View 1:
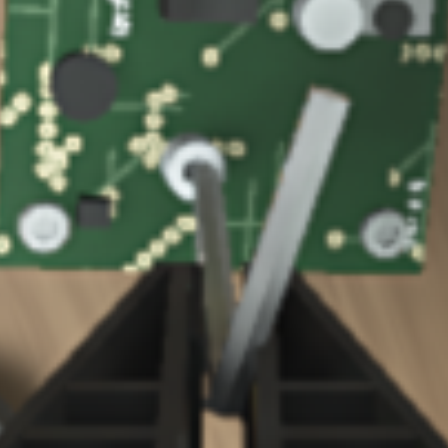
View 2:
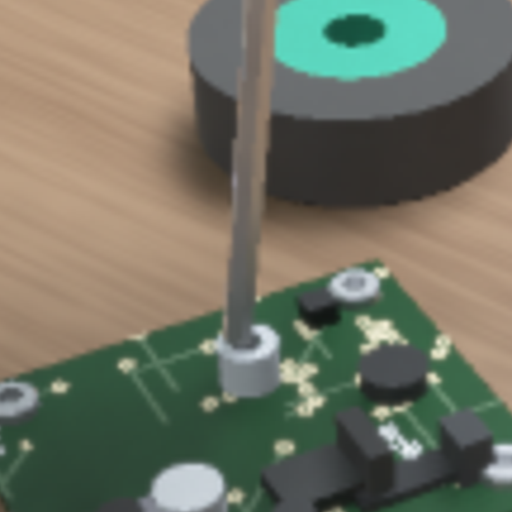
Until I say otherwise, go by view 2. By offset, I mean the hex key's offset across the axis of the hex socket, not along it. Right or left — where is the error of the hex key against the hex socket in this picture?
Left

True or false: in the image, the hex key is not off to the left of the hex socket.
False

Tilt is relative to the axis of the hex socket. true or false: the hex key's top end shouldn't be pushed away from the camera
true

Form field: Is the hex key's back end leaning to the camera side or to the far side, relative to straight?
The back end leans 3° to the far side.

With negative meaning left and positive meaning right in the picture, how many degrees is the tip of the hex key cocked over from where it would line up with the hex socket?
-9°
